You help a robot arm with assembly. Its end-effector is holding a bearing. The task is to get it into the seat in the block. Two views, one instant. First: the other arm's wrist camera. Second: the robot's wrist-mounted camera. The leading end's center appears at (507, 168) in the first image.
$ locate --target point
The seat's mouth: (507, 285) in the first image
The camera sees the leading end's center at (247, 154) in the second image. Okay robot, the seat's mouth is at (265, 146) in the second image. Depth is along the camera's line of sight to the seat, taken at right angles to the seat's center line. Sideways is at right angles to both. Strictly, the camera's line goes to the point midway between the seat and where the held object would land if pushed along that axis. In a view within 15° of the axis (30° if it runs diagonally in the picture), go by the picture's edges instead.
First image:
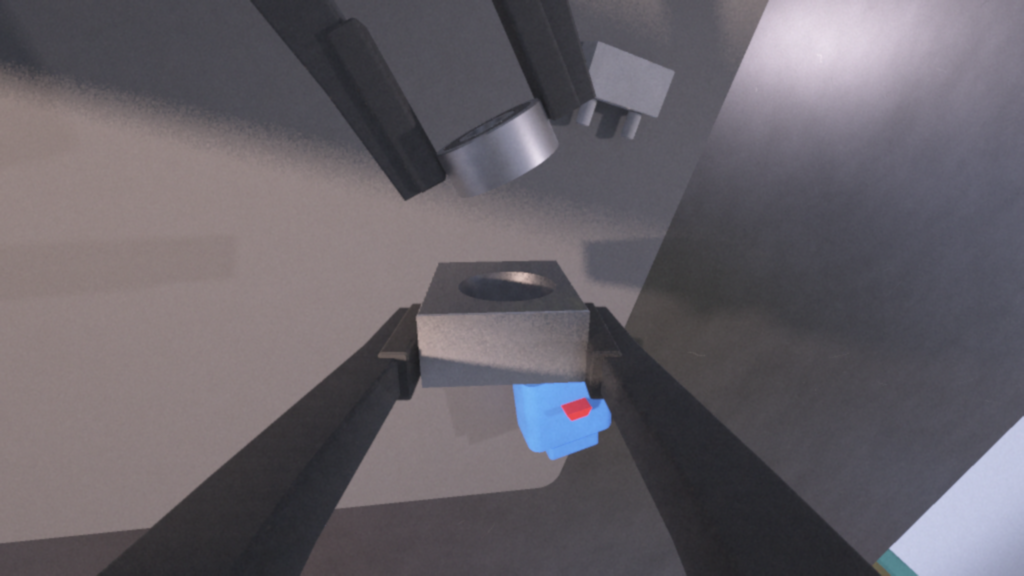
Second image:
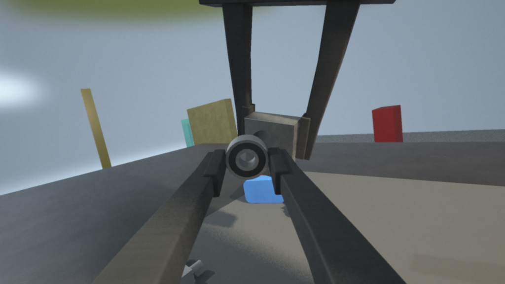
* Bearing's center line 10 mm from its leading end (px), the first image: (487, 129)
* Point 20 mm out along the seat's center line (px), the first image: (506, 213)
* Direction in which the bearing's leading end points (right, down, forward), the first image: [0.45, 0.79, 0.42]
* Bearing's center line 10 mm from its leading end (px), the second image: (247, 159)
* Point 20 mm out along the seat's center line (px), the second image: (254, 157)
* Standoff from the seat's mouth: 31.8 mm
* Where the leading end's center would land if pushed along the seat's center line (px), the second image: (266, 136)
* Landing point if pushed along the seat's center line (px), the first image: (508, 295)
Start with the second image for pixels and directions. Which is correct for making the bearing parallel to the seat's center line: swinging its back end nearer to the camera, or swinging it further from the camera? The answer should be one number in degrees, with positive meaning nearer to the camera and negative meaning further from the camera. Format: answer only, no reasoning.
-24
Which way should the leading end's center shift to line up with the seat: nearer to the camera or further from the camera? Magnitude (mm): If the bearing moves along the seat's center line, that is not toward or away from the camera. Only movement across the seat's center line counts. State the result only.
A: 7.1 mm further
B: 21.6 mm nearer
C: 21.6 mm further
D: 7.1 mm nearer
A
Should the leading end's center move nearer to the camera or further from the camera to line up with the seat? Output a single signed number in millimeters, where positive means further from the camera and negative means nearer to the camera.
+7.1
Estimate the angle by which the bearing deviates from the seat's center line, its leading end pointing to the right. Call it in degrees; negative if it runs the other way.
-15
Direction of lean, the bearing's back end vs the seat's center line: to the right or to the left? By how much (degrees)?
Right, 15°
